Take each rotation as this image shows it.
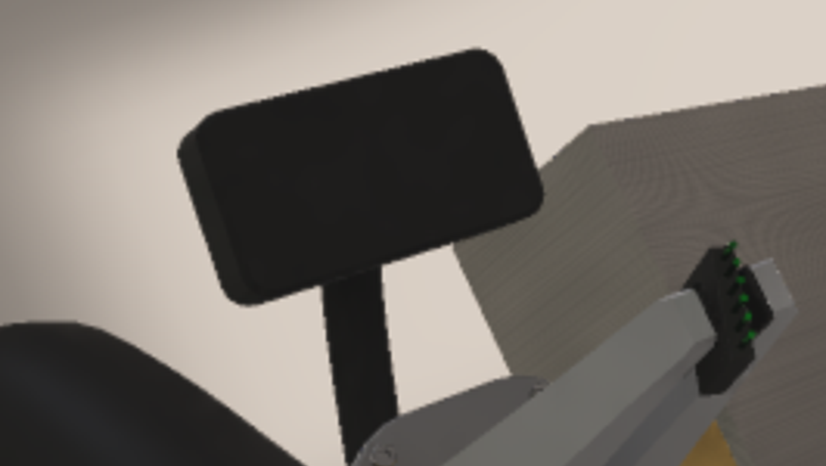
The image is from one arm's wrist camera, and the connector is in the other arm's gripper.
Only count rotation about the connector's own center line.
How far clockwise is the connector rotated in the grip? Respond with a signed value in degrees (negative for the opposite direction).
15
